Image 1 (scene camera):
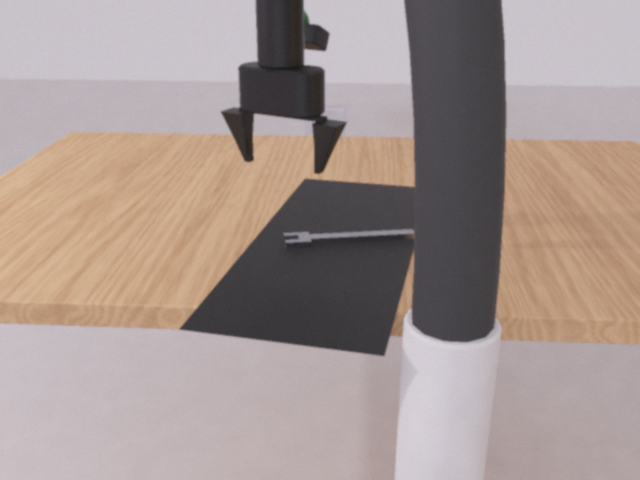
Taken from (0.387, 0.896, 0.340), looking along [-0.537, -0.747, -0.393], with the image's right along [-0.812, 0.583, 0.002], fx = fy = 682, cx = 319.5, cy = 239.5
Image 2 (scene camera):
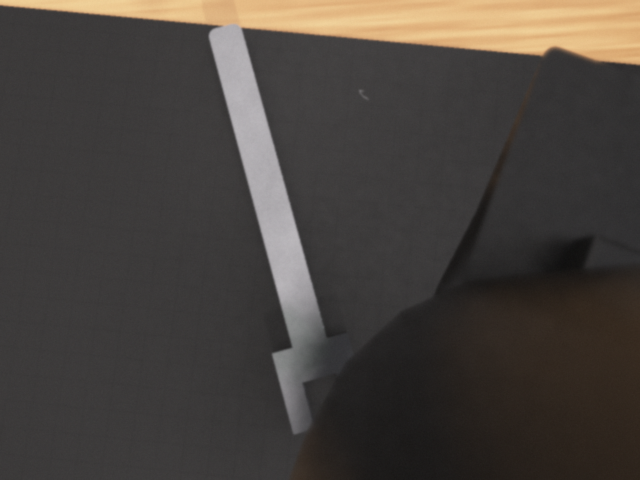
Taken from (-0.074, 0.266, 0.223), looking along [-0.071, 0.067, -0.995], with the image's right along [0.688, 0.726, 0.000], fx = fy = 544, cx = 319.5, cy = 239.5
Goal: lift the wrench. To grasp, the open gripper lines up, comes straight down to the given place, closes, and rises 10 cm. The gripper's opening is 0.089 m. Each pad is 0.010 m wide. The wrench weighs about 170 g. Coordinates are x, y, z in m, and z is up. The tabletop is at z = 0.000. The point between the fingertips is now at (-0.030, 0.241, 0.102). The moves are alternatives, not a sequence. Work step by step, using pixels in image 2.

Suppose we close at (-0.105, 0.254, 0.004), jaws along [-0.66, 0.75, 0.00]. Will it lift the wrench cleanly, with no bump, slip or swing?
Open fingertips: (232, 368) and (256, 150)
Their height above the table: 0.004 m
Way in: a finger hits the wrench at (266, 147).
Answer: No

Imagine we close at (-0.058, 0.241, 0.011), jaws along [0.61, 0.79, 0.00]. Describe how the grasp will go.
Open fingertips: (185, 379) and (416, 355)
Their height above the table: 0.011 m
Way in: clear.
Between the pads: nothing. They close 0.003 m short of it.
Answer: The fingers miss it, and close on air.
